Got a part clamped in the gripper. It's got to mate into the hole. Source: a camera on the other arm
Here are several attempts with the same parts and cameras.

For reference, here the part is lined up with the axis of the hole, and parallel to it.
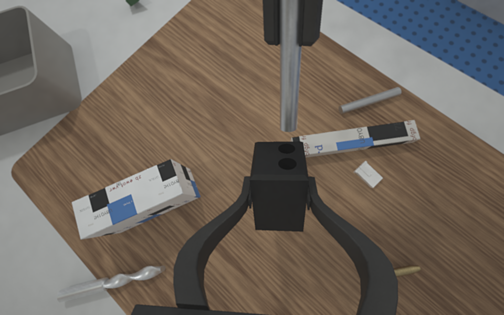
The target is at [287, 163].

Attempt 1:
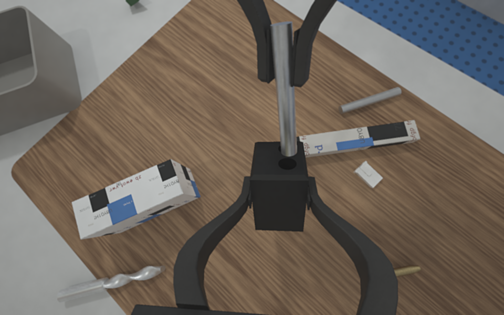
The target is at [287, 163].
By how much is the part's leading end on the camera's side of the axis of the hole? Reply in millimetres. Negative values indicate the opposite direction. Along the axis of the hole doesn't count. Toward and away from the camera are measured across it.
-1.8
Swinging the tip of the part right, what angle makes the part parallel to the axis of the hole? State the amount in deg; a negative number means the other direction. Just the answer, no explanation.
-4
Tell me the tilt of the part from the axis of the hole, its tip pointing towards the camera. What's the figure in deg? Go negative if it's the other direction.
1
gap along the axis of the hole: 8.2 mm

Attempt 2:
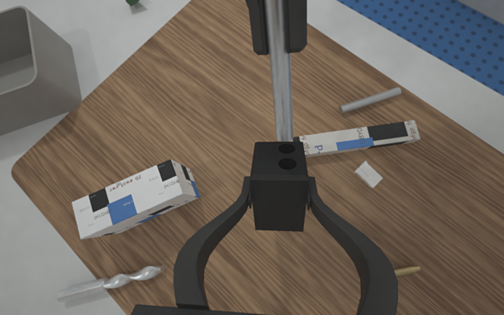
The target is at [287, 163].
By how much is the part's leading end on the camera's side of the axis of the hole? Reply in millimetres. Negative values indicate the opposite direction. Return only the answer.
5.8
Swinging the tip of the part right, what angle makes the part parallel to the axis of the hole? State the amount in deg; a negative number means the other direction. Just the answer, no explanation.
-4
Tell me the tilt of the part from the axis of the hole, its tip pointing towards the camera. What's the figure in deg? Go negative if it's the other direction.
6
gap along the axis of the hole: 23.7 mm

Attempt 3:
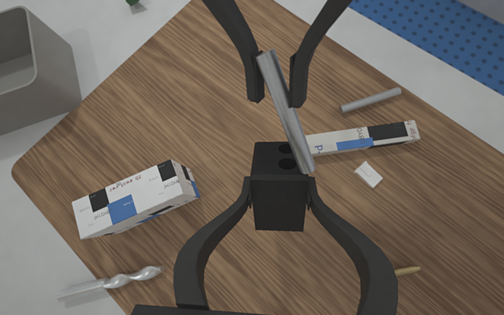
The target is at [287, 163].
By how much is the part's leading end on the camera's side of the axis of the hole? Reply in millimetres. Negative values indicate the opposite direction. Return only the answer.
5.7
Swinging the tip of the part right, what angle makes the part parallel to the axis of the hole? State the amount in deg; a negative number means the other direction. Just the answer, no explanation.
-21
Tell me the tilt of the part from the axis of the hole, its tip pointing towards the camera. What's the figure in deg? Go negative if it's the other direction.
5
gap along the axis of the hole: 1.9 mm

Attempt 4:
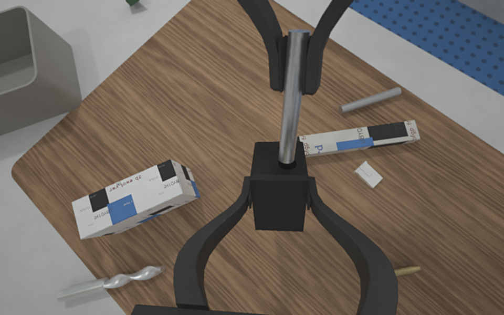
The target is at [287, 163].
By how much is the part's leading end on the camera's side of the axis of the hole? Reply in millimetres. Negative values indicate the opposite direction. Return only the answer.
1.6
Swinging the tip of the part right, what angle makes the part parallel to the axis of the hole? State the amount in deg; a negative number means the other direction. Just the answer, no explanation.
4
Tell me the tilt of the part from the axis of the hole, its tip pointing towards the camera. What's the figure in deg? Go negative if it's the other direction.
3
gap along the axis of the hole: 5.2 mm

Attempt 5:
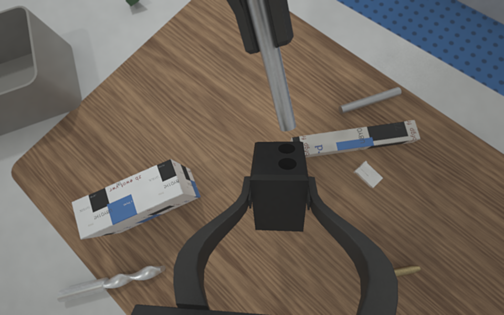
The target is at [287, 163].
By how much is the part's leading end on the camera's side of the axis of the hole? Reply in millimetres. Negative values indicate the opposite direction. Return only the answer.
-3.0
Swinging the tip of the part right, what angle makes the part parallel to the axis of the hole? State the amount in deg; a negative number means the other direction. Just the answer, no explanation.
-13
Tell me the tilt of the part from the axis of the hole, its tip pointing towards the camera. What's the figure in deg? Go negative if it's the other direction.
5
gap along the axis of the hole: 24.8 mm
